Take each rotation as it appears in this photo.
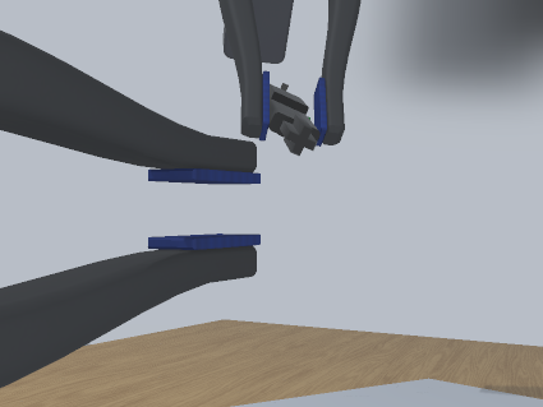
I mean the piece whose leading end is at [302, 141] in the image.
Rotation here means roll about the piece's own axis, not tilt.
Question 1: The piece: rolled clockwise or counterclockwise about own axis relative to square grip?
Clockwise
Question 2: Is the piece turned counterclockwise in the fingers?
No
